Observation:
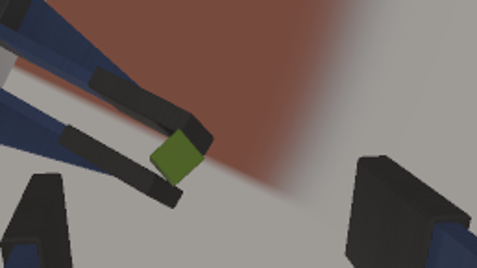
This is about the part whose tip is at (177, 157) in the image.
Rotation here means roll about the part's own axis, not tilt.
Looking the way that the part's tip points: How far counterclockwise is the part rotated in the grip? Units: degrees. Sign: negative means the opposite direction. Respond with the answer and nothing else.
18
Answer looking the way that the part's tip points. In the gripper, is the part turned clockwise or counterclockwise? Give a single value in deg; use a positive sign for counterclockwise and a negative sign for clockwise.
18
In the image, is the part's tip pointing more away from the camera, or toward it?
toward
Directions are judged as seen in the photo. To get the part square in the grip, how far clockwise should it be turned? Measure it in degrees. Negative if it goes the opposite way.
-18
